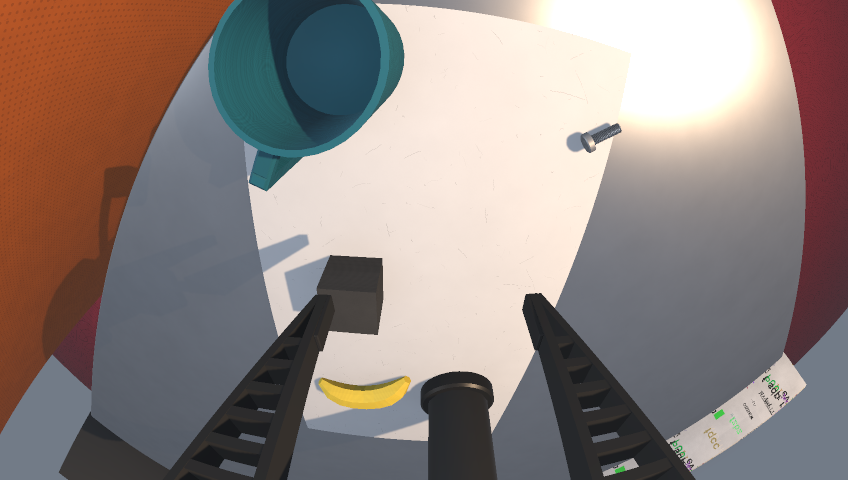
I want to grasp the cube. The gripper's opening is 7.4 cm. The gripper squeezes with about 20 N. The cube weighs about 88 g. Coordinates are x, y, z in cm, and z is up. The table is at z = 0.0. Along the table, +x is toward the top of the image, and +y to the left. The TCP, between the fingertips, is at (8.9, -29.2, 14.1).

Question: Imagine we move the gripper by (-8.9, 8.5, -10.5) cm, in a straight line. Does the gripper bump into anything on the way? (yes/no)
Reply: yes

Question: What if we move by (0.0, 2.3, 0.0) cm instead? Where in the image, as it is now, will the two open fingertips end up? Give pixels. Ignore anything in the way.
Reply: (280, 300) and (466, 303)

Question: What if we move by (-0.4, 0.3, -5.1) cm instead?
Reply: (350, 243) and (492, 243)

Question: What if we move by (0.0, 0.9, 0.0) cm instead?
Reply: (312, 301) and (502, 302)

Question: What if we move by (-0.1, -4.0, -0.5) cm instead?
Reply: (436, 299) and (605, 292)

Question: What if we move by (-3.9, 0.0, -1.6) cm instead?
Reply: (353, 340) and (502, 339)

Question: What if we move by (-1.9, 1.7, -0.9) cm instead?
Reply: (309, 319) and (474, 321)

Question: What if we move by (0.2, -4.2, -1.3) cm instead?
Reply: (441, 279) and (605, 275)

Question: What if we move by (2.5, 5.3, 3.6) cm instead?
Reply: (152, 305) and (366, 322)
